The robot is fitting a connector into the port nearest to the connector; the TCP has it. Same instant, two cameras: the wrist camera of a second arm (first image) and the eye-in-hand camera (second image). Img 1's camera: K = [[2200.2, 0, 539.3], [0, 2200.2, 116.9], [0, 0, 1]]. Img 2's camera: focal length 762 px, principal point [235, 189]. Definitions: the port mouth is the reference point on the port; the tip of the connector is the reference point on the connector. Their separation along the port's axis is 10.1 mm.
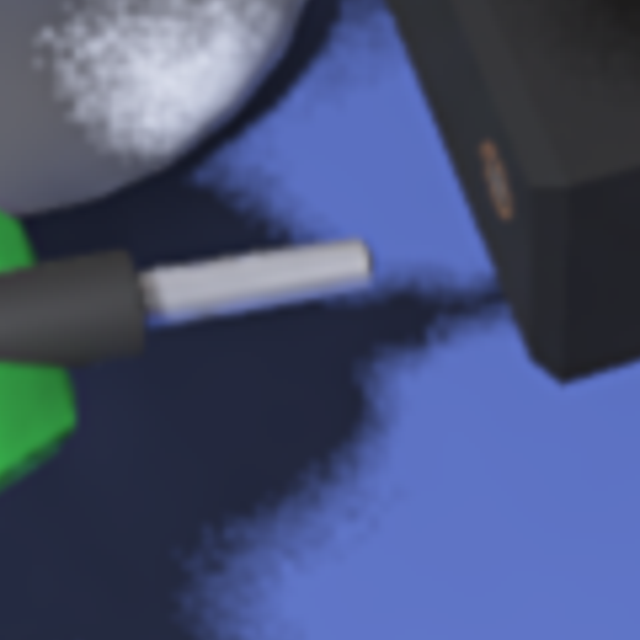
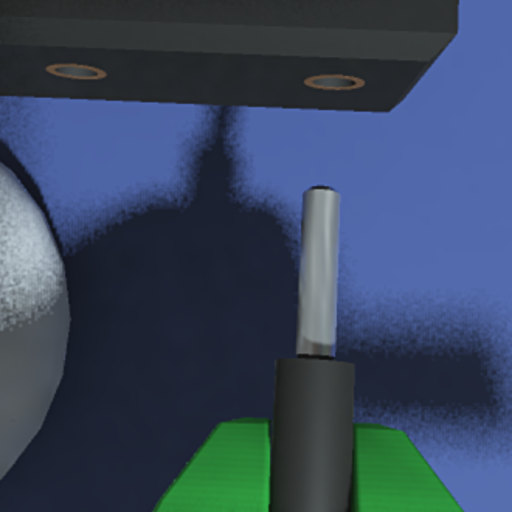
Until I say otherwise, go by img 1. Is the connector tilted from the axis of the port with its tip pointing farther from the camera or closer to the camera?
Farther
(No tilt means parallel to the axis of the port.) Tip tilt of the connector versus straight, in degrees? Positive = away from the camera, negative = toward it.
+9°
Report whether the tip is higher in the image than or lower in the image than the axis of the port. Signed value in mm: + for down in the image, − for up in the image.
+3.1
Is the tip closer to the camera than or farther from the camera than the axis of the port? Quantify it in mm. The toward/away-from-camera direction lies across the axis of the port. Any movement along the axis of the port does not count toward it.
5.7 mm farther
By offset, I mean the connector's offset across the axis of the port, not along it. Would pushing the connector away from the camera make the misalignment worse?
Yes
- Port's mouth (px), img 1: [496, 180]
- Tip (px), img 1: [368, 261]
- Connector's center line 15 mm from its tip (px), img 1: [172, 295]
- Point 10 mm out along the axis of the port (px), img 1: [366, 218]
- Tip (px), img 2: [321, 189]
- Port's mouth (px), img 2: [334, 82]
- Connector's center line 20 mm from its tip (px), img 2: [314, 382]
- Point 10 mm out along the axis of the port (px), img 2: [329, 182]
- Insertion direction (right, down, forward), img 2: [0.05, -0.99, 0.09]
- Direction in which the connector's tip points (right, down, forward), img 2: [0.07, -0.96, 0.28]
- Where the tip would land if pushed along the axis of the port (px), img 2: [325, 95]
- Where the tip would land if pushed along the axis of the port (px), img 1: [495, 224]
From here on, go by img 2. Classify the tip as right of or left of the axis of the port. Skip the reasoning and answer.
Left
